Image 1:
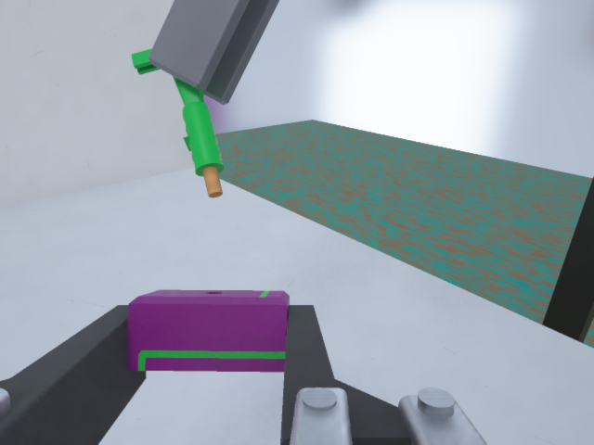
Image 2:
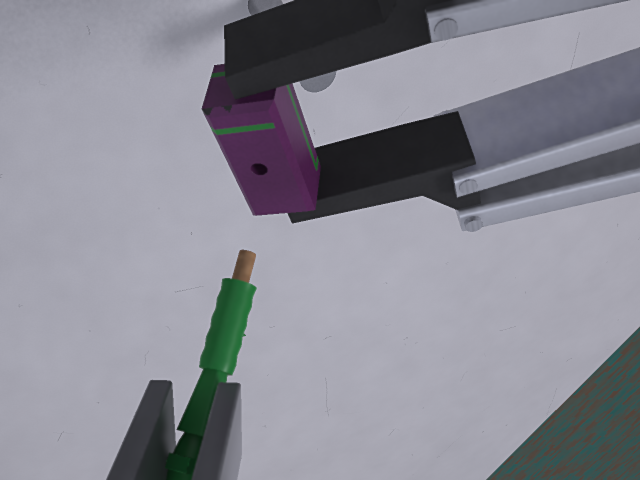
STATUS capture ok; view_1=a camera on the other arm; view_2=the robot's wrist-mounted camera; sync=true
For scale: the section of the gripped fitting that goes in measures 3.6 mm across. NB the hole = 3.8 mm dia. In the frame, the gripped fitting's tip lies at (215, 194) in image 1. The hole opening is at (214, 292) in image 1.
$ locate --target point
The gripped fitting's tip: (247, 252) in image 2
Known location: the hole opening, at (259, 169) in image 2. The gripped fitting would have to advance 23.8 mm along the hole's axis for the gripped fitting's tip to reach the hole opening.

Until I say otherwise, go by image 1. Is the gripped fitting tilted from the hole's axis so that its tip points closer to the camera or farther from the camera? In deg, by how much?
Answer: Closer, 16 degrees
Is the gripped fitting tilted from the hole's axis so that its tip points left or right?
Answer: Right
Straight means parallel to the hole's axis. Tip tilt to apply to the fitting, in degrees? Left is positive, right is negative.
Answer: +13°
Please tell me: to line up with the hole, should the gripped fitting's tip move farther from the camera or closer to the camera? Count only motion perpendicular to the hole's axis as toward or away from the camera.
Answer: Farther
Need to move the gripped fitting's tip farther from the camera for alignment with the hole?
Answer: Yes
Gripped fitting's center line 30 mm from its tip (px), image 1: (191, 91)
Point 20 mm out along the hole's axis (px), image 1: (215, 210)
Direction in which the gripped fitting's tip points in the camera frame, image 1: [0.27, 0.92, -0.27]
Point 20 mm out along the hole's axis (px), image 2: (245, 239)
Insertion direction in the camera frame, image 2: [0.09, -0.79, 0.61]
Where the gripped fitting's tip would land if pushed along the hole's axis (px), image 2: (264, 168)
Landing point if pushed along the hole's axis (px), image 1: (214, 293)
